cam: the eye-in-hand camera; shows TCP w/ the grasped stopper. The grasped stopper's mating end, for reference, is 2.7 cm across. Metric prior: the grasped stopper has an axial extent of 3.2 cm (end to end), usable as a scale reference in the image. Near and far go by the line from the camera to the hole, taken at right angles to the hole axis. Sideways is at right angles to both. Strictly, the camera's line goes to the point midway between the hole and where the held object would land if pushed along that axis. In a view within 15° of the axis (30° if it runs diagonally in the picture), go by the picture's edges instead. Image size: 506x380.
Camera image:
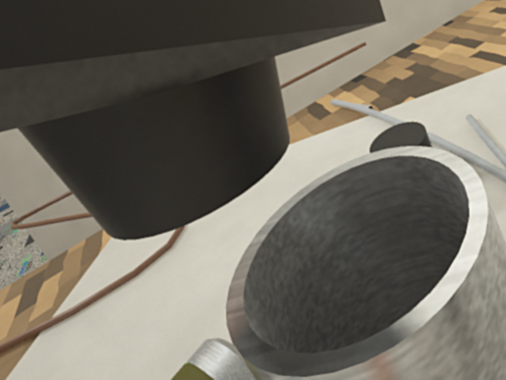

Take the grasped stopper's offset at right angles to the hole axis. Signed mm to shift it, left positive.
-11.5 mm
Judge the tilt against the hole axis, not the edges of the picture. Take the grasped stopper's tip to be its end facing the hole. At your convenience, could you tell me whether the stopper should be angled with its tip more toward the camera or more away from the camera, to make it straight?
Away
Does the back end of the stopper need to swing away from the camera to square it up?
No
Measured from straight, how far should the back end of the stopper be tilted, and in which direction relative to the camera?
2°, toward the camera
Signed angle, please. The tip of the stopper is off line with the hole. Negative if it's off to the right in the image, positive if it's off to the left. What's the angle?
5°
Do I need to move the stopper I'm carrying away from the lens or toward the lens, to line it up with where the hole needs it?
I need to move it toward the lens.
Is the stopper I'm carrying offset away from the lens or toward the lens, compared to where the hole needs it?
It's offset away from the lens.
